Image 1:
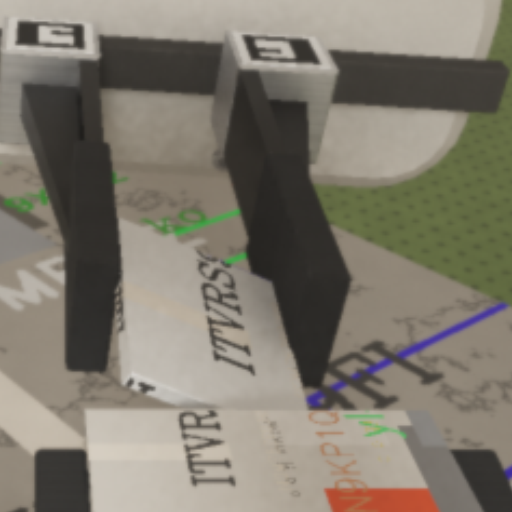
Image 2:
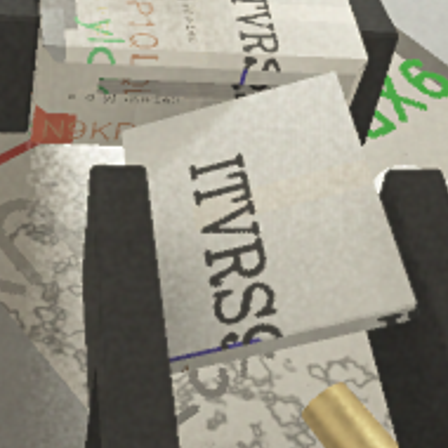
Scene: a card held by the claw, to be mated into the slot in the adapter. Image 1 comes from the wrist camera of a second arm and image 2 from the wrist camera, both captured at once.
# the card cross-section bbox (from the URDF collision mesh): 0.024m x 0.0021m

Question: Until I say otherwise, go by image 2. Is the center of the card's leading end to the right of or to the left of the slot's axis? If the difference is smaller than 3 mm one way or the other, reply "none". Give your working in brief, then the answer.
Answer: Leading end at (228, 107), slot at (205, 90)
Gap along the axis ≈ 3.1 mm
Pushed straight in, it lands at (223, 87)
Its miss has a component of 18.4 px to the right
Scale that way ≈ 9.06 px/mm
Offset = 18.4 / 9.06 = 2.0 mm
Final answer: none
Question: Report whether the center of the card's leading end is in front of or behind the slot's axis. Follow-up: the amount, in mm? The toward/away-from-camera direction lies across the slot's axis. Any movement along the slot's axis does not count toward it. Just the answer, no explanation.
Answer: 0.0 mm
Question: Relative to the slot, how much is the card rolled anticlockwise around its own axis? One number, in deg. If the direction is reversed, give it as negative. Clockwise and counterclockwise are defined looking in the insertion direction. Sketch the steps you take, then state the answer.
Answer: Across its leading end, its midline runs from (124, 136) to (336, 77)
Matched to the slot, that would run from (119, 100) to (336, 114)
So it's rolled about 26° anticlockwise
Final answer: 26
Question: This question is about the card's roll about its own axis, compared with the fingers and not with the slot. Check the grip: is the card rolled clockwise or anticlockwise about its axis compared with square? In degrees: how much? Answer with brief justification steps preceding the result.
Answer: Across its leading end, its midline runs from (124, 136) to (336, 77)
Square in the fingers, that would run from (118, 106) to (337, 108)
So it's rolled about 22° anticlockwise
Final answer: 22 degrees anticlockwise
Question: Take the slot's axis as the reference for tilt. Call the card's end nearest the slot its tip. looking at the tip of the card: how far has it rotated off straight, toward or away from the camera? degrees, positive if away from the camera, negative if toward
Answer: +7°
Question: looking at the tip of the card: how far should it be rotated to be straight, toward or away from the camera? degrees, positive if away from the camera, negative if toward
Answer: -7°
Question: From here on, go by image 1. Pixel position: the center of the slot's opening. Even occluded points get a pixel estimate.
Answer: (243, 438)
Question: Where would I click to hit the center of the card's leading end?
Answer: (221, 416)
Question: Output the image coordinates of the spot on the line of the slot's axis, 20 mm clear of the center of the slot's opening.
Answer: (215, 340)
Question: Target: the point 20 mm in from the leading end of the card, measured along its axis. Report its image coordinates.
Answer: (202, 308)
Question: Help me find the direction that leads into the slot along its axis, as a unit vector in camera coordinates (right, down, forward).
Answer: [-0.03, 0.50, -0.87]
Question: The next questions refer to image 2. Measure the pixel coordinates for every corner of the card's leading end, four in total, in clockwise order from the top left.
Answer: (121, 130), (334, 70), (338, 84), (126, 143)
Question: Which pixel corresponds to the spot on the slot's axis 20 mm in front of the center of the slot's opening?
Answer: (233, 235)
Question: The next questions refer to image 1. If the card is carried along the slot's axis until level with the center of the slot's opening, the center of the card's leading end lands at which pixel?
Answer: (226, 433)
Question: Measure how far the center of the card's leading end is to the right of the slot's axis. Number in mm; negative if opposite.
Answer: -1.6
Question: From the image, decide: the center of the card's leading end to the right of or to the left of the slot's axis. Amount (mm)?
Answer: 1.6 mm left
